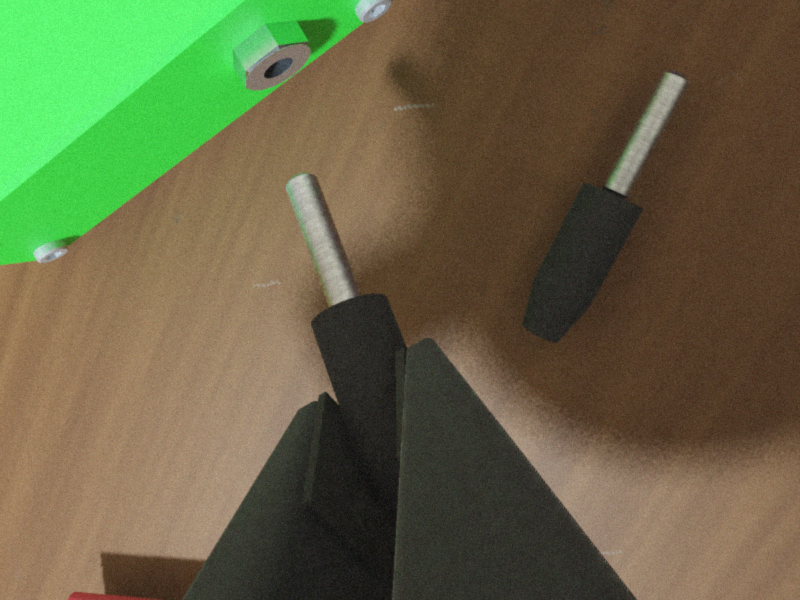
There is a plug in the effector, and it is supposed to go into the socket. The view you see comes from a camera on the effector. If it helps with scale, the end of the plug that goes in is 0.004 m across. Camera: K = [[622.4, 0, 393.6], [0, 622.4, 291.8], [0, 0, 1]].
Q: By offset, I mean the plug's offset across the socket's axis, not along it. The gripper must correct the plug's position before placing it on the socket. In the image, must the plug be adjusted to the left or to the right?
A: To the right

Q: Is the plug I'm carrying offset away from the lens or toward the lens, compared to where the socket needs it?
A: It's offset toward the lens.

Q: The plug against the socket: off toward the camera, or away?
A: toward the camera

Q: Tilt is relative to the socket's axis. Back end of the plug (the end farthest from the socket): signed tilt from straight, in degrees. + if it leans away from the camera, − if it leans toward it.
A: -18°

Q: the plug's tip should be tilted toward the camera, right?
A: yes

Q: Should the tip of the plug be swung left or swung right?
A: It should be swung left.

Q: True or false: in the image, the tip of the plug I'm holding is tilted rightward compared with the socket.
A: True

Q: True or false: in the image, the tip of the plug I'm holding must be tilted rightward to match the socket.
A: False
